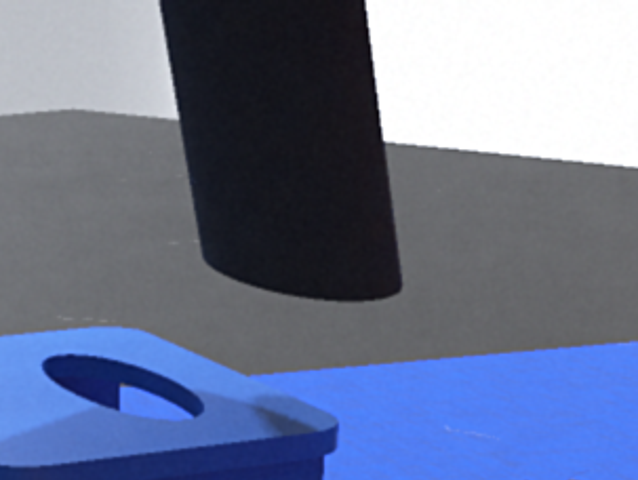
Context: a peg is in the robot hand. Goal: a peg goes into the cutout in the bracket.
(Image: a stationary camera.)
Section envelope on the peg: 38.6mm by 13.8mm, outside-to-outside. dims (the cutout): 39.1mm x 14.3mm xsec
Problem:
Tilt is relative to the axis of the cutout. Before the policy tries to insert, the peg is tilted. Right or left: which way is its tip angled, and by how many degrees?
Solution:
Right, 9.7 degrees
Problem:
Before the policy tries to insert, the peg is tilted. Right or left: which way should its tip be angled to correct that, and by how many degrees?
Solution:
Left, 9.7 degrees
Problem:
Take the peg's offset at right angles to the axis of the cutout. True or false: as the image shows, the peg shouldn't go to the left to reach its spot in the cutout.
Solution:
False
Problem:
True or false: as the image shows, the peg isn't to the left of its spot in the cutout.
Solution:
True
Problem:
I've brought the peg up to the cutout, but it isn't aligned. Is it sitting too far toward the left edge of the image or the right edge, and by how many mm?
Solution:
The right edge, 22 mm
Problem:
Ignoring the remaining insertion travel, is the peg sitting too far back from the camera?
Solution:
No.
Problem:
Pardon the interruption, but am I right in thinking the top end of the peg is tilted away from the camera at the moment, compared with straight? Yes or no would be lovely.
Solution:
No
